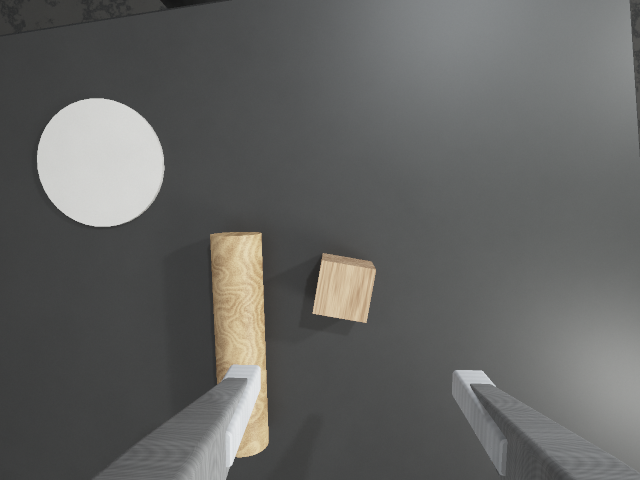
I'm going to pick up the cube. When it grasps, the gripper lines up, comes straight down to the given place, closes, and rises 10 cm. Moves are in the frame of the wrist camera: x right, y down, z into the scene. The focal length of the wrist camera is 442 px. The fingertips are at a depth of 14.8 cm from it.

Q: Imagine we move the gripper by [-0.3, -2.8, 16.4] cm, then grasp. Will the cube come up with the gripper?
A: Yes.
